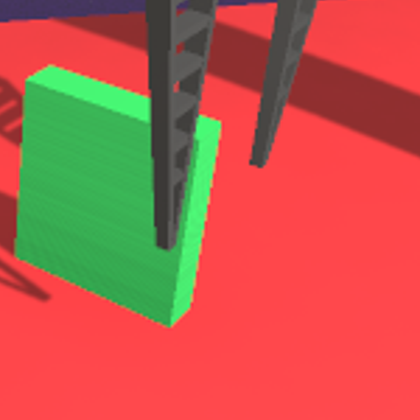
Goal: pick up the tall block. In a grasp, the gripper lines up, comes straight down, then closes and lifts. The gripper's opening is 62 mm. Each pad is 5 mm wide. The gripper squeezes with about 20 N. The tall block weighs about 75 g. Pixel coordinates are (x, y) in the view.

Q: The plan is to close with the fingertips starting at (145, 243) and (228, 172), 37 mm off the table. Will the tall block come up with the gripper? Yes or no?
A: Yes
